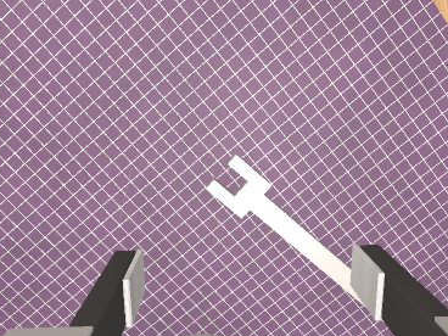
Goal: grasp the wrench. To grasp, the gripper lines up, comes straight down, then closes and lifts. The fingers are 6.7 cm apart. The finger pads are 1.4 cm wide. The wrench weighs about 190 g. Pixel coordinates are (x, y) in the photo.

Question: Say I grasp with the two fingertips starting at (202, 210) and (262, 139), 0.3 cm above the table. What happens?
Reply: It's held firmly, and lifts cleanly.
